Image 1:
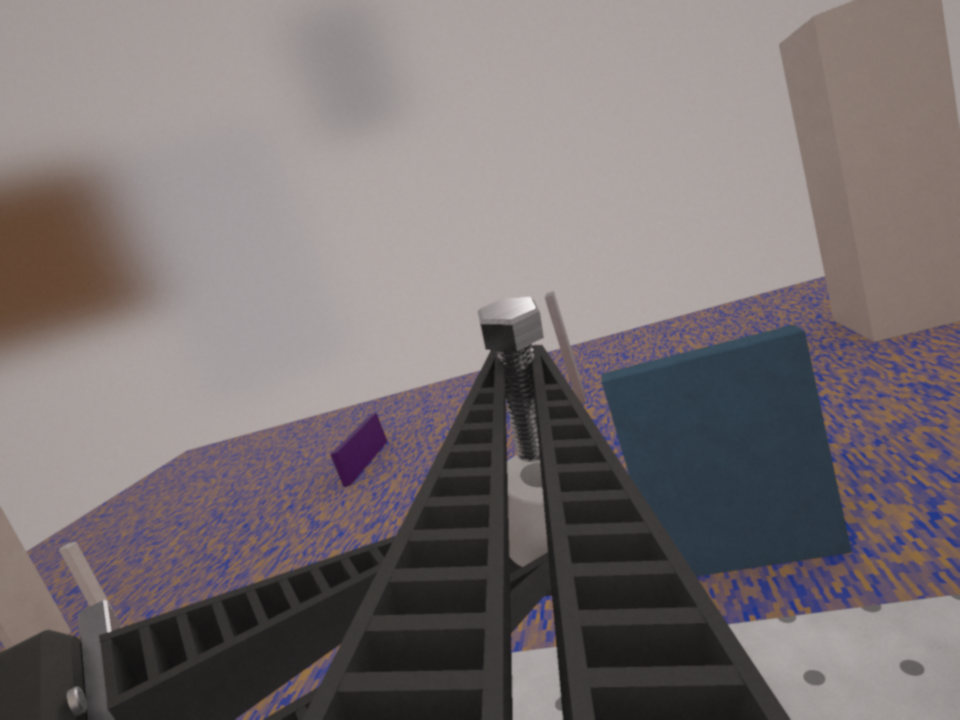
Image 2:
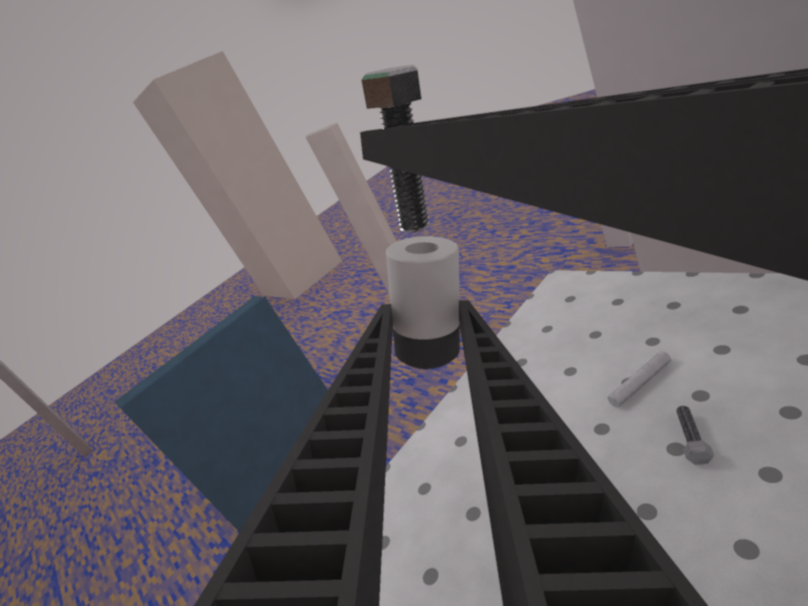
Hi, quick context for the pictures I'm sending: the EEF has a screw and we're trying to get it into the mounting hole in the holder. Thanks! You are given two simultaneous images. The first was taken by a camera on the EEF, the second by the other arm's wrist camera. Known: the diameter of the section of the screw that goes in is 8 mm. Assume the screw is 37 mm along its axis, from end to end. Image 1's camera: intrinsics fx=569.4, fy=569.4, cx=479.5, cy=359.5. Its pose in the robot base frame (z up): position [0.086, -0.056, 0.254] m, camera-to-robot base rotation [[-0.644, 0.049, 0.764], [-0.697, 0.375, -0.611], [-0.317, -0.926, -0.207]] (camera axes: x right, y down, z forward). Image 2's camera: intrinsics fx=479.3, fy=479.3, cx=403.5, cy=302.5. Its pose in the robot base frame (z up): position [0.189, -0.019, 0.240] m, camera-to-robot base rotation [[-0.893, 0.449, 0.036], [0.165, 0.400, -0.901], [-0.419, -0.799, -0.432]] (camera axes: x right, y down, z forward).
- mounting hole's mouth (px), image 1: (538, 474)
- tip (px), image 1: (533, 452)
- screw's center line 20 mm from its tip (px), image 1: (520, 379)
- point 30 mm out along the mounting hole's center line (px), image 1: (533, 366)
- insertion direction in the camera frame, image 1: [0.09, 0.87, 0.49]
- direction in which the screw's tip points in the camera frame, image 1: [0.19, 0.88, 0.44]
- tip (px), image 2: (414, 227)
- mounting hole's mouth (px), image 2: (421, 247)
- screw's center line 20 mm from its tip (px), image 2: (402, 149)
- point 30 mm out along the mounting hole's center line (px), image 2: (415, 128)
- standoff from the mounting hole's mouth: 5.9 mm
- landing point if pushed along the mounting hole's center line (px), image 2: (415, 248)
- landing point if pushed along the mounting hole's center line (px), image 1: (534, 471)
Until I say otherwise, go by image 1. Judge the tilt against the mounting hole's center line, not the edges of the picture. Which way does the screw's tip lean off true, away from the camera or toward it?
Toward
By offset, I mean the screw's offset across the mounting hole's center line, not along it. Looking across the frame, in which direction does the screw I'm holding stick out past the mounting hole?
To the left.
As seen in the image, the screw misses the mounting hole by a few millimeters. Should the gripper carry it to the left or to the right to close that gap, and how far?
To the right, 1.1 mm
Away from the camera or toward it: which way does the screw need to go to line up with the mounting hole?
toward
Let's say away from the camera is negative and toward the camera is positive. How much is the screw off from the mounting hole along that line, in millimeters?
-1.2 mm
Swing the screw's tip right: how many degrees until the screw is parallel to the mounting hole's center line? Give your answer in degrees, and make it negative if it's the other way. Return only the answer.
-6
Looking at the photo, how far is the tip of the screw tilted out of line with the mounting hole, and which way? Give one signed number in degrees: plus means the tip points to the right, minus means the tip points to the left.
6°
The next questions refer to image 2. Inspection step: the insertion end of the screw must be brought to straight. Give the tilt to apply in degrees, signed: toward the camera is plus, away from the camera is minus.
3°
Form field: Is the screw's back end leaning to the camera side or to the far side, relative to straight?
The back end leans 3° to the camera side.
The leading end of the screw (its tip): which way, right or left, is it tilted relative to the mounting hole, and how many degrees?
Right, 6°
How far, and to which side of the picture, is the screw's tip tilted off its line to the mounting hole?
6° to the right
